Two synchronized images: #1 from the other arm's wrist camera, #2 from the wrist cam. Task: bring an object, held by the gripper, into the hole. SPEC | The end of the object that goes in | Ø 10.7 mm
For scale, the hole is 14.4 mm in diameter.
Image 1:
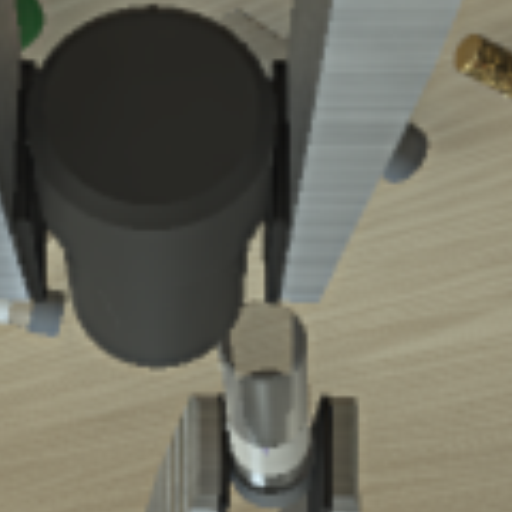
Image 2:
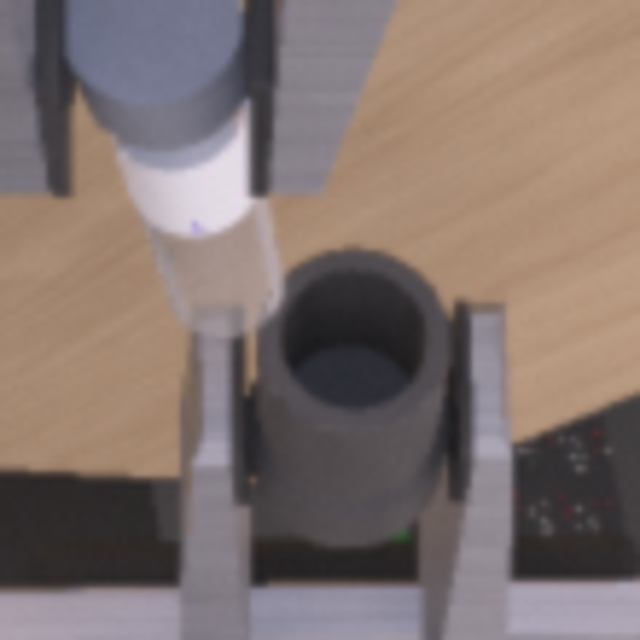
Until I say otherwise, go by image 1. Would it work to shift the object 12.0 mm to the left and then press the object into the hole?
No. Tilt the object's rear end 4° to the left, pivoting on its leading end. Then make that move, and slide it straight in.
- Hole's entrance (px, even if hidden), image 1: (157, 287)
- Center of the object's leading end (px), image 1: (262, 339)
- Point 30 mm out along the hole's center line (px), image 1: (161, 376)
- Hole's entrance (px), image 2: (353, 338)
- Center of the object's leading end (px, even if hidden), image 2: (225, 287)
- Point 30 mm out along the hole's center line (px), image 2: (361, 228)
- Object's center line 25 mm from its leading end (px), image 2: (196, 183)
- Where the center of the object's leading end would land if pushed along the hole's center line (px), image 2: (230, 341)
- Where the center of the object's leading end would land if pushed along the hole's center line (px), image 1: (267, 289)
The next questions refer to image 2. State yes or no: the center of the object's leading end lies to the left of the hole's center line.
Yes
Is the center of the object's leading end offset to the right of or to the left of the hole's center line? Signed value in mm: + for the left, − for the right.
12.0
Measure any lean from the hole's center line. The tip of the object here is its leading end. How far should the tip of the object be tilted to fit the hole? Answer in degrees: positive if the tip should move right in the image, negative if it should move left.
-4°
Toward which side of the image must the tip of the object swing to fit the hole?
Left
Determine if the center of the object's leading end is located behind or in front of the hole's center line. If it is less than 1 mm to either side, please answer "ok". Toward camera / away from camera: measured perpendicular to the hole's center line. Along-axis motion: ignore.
ok
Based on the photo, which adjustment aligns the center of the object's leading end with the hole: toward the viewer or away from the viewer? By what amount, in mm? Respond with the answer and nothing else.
0.2 mm away
